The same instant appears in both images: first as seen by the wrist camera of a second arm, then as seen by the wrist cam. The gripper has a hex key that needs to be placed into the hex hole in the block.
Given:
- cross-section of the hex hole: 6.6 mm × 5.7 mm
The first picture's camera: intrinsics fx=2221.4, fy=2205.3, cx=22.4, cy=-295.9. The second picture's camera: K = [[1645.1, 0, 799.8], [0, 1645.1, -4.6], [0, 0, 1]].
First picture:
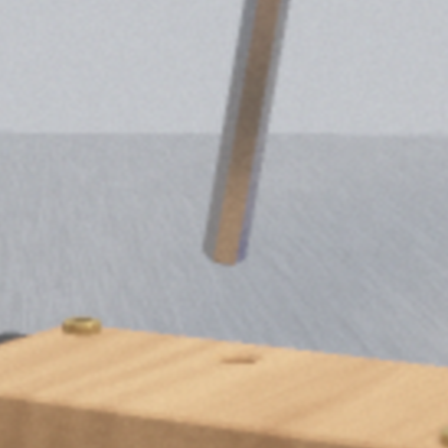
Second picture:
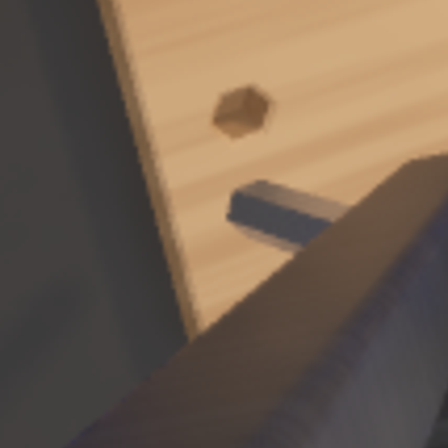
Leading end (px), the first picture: (223, 257)
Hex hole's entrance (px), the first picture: (237, 357)
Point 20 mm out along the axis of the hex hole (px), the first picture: (236, 211)
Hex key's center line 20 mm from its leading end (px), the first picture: (246, 124)
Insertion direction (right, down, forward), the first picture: [-0.01, 1.00, -0.09]
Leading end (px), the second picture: (251, 207)
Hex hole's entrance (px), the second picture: (243, 115)
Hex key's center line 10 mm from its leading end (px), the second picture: (292, 220)
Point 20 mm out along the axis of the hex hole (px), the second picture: (308, 187)
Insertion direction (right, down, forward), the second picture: [-0.59, -0.31, 0.75]
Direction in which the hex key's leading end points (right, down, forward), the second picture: [-0.66, -0.04, 0.75]
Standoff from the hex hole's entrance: 13 mm
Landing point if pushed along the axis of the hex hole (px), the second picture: (213, 161)
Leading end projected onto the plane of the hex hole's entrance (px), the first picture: (223, 349)
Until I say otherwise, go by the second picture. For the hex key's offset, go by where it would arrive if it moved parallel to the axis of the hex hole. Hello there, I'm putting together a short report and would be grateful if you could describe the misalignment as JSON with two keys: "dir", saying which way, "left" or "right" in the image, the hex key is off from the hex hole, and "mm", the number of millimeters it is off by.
{"dir": "left", "mm": 4}
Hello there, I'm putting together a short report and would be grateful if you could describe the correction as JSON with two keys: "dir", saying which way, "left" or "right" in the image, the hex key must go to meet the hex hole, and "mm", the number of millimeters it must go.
{"dir": "right", "mm": 4}
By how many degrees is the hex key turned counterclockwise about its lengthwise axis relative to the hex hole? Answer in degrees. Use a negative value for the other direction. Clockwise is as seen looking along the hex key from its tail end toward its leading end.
-1
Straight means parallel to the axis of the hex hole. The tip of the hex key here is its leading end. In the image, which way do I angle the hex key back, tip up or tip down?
Tip up
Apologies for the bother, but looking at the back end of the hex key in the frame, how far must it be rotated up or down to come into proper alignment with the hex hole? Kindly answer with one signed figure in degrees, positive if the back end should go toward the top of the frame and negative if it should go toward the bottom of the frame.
-15°
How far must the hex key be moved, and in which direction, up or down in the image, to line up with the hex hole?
4 mm up
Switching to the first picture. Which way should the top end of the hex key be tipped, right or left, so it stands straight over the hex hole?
It should be tipped left.
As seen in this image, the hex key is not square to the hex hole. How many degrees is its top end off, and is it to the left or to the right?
9 degrees, to the right
